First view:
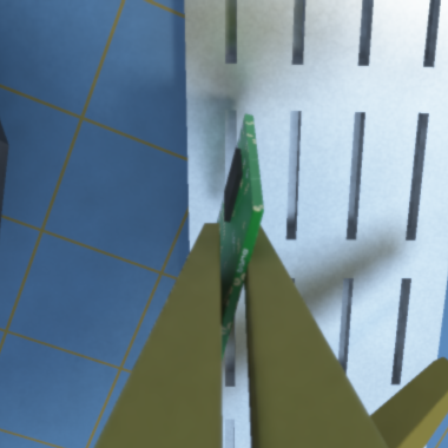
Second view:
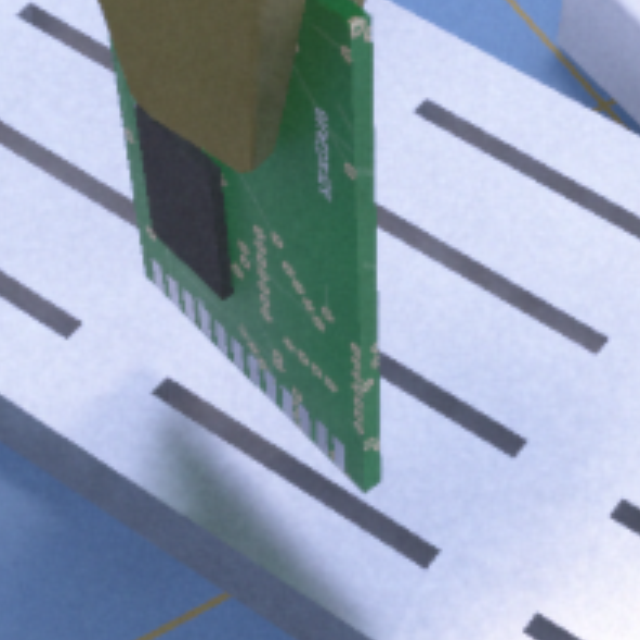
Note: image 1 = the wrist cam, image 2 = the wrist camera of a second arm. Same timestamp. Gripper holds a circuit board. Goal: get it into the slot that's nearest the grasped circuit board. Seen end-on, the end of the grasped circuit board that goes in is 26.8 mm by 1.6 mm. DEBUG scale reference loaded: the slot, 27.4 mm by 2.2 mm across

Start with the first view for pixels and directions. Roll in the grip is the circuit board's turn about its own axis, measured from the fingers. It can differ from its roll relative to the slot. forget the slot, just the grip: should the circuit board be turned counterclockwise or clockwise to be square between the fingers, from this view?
counterclockwise

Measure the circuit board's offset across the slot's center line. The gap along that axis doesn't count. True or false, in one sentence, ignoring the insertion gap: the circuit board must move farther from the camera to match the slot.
True, it must move farther from the camera.

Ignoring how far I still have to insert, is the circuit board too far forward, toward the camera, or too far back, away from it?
It's too far forward.

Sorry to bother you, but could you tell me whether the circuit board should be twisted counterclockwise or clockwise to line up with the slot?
Counterclockwise

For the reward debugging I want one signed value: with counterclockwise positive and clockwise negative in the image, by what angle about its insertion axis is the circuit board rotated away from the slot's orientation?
-14°
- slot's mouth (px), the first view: (230, 177)
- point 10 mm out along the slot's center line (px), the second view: (292, 401)
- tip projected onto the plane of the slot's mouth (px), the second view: (260, 450)
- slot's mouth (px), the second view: (292, 470)
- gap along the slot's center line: 10.5 mm
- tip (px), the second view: (259, 377)
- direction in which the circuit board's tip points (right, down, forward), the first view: [-0.08, -0.47, 0.88]

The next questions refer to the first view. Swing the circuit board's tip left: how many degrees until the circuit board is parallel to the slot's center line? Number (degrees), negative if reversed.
0
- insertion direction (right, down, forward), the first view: [-0.08, -0.51, 0.85]
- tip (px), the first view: (231, 182)
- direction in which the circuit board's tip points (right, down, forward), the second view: [0.02, 0.62, 0.78]
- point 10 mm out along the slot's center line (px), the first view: (231, 196)
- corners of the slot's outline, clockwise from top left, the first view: (225, 109), (236, 110), (235, 239), (225, 239)
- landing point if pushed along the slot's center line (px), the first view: (230, 161)

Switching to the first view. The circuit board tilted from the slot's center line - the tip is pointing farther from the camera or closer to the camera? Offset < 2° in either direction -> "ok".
farther

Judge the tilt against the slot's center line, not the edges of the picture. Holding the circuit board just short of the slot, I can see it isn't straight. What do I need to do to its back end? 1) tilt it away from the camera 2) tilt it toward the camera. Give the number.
1
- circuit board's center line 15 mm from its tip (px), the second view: (247, 254)
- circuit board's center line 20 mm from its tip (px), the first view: (232, 221)

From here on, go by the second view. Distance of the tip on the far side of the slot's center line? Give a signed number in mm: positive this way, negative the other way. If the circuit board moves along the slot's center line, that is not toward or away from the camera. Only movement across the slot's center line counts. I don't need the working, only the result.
1.9

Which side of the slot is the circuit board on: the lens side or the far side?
the far side
